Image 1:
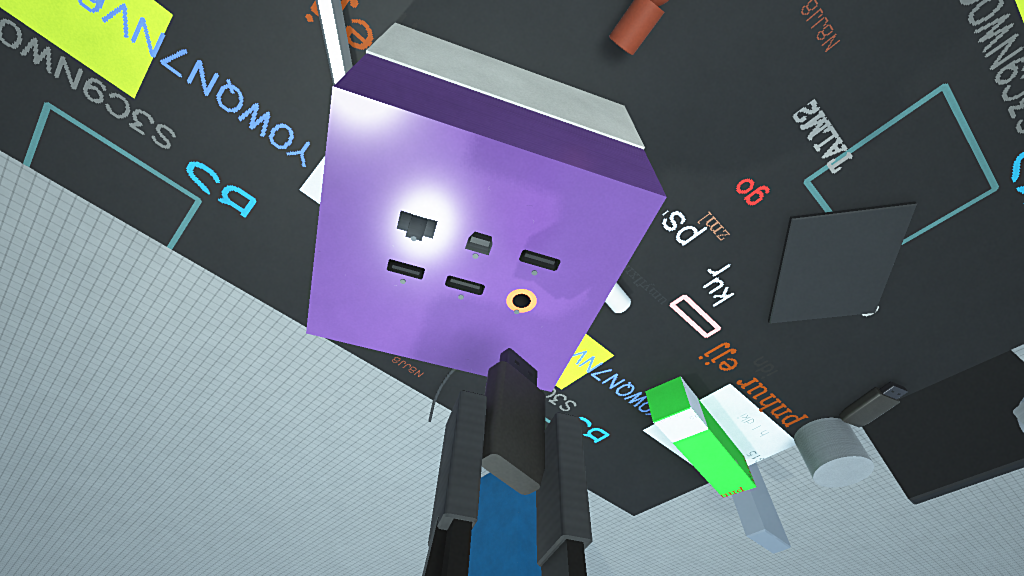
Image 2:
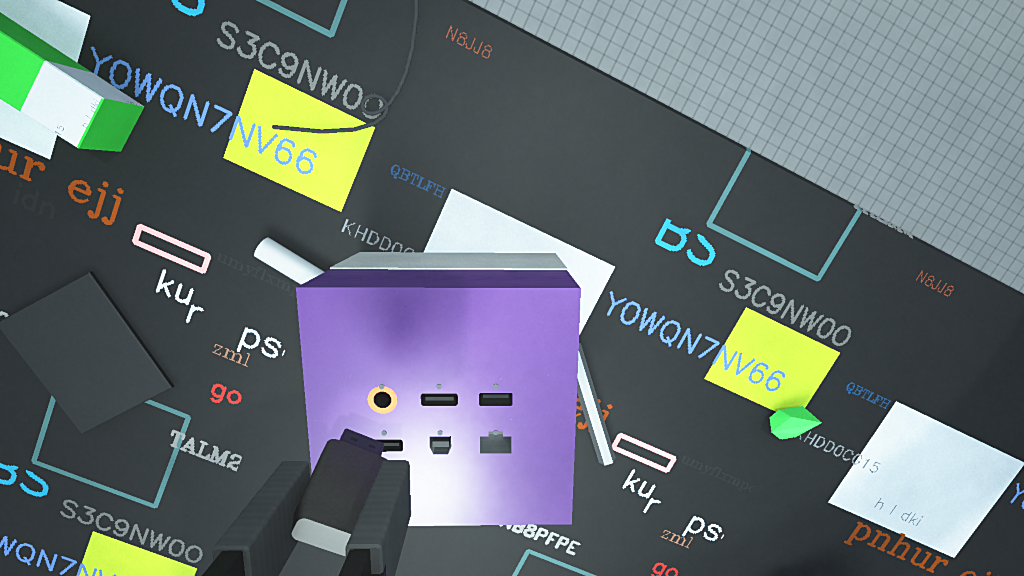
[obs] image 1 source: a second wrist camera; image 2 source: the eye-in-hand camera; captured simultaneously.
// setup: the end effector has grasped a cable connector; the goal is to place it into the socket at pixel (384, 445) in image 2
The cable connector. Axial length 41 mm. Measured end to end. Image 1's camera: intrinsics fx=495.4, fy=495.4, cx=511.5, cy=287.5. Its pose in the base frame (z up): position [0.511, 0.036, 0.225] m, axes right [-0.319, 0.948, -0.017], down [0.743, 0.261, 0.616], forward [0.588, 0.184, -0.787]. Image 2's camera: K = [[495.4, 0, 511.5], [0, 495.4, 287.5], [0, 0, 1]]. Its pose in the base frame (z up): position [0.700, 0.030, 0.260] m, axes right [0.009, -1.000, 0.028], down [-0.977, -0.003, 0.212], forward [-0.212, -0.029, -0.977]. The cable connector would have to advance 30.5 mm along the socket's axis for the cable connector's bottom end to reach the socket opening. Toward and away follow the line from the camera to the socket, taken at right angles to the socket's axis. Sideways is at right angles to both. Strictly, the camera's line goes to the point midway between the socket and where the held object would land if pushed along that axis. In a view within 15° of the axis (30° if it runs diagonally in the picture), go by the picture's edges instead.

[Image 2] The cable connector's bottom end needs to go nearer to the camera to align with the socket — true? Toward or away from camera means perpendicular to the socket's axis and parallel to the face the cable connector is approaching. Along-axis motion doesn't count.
no

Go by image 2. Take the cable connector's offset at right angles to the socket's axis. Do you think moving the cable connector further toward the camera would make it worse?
Yes

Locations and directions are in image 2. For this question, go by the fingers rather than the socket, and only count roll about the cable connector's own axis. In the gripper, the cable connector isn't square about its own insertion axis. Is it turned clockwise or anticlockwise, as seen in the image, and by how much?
clockwise, 28°

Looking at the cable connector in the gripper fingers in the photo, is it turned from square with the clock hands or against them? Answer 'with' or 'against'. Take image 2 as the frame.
with

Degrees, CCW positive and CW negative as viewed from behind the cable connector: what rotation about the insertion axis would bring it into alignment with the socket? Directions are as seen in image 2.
28°

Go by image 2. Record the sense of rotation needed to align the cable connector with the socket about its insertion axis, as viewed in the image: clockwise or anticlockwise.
anticlockwise

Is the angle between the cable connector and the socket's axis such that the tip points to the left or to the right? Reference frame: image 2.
left

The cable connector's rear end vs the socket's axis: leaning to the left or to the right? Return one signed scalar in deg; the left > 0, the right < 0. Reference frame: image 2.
-5

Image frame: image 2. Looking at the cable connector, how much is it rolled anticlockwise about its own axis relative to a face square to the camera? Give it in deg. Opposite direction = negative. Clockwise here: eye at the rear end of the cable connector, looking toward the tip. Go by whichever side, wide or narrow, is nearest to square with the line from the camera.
-8

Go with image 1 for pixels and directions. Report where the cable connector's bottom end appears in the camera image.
[519, 362]

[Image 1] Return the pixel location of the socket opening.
[539, 260]

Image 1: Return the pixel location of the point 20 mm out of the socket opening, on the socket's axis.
[541, 297]

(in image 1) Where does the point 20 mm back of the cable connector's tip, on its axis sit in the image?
[515, 410]

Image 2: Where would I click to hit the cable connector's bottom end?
[362, 440]

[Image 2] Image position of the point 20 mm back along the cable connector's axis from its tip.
[348, 481]

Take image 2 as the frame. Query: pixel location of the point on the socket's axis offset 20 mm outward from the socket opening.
[371, 476]

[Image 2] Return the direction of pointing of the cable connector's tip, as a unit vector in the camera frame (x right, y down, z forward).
[-0.10, -0.27, 0.96]

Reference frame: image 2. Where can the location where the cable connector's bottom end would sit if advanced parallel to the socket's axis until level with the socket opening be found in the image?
[384, 399]

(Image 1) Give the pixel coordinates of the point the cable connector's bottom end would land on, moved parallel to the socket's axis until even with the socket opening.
[519, 300]
